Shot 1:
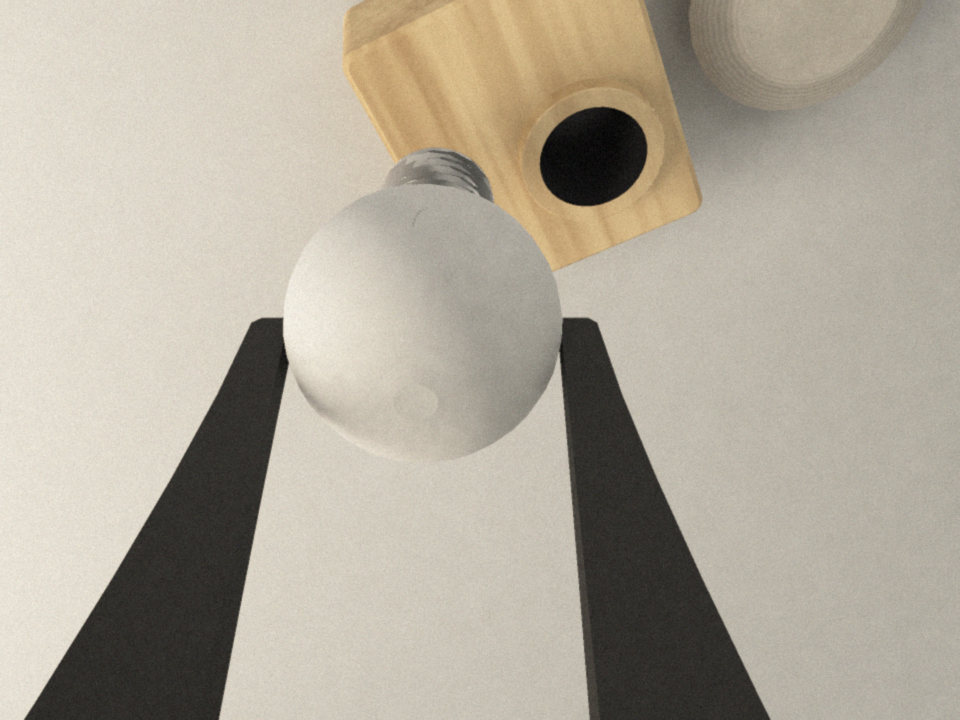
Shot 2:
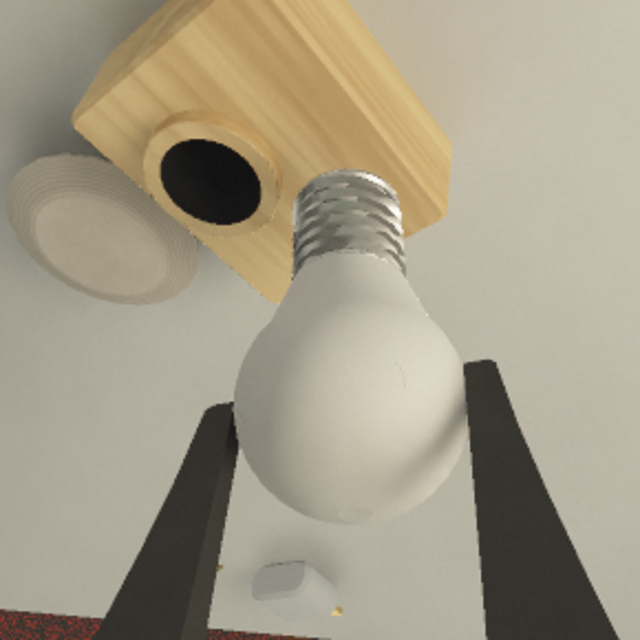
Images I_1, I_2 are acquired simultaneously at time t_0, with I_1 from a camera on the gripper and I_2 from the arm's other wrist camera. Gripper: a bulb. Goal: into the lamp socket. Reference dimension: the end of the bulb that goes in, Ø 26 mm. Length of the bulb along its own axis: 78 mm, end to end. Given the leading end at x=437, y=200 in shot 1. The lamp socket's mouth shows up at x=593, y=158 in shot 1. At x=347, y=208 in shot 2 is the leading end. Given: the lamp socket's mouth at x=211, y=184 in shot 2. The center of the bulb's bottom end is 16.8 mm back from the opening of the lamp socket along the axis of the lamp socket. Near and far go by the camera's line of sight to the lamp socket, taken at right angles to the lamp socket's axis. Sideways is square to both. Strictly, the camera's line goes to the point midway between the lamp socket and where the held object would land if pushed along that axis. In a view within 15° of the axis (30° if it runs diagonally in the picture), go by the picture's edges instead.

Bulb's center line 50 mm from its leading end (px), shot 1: x=425, y=309
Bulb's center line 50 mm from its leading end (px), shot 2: x=352, y=385
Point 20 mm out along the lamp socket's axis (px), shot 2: x=192, y=234
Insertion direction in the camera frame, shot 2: [0.09, -0.80, 0.59]
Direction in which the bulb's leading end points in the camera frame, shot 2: [-0.05, -0.86, 0.50]
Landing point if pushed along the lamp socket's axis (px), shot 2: x=355, y=165
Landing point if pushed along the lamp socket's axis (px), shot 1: x=432, y=164

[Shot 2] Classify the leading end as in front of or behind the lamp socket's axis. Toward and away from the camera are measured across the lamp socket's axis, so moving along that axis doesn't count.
In front

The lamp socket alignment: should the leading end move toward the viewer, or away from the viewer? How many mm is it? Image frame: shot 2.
Away, 21 mm

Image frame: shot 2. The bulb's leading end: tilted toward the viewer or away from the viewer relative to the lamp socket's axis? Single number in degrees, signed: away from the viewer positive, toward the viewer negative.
-3.2

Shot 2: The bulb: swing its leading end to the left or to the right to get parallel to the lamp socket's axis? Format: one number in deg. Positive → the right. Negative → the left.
9.8

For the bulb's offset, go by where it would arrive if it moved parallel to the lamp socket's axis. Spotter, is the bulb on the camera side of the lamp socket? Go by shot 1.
Yes

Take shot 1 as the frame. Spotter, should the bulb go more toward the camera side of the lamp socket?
No

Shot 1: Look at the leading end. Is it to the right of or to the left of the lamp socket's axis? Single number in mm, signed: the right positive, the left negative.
-37

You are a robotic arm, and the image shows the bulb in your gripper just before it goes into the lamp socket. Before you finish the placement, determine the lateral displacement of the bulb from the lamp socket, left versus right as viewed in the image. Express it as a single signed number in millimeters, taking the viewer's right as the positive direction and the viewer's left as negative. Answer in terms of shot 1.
-37 mm
